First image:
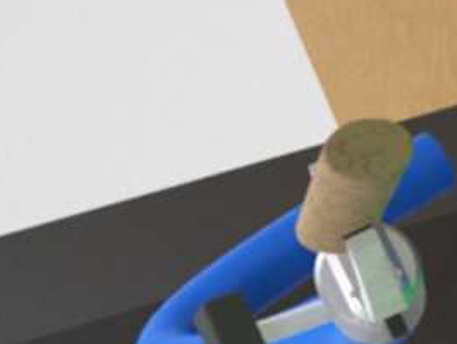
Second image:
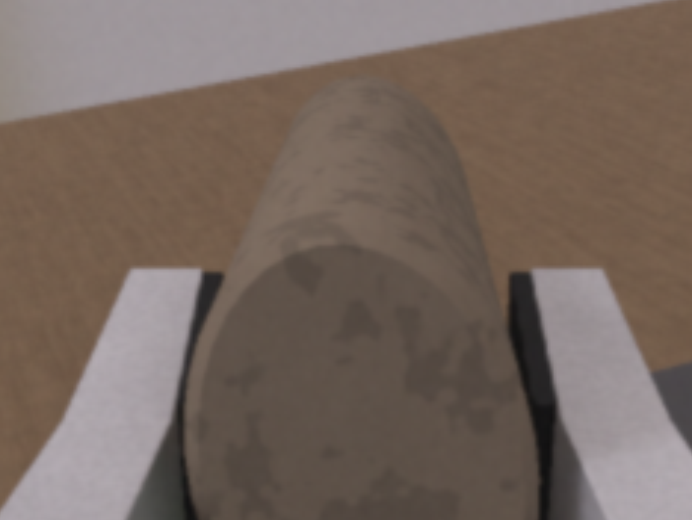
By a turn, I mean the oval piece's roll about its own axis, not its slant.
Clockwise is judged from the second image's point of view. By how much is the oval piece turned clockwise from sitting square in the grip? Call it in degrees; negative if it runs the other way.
-10
